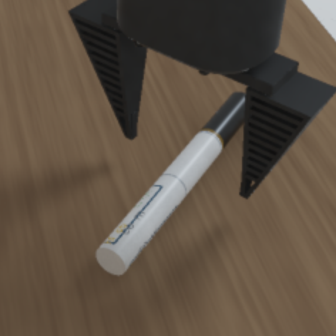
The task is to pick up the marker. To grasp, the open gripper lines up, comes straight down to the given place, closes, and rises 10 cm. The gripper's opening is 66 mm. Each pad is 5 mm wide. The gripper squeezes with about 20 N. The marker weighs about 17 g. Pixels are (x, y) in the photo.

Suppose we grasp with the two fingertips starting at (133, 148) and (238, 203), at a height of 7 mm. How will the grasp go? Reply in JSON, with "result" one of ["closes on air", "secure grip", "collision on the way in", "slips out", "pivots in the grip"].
{"result": "secure grip"}
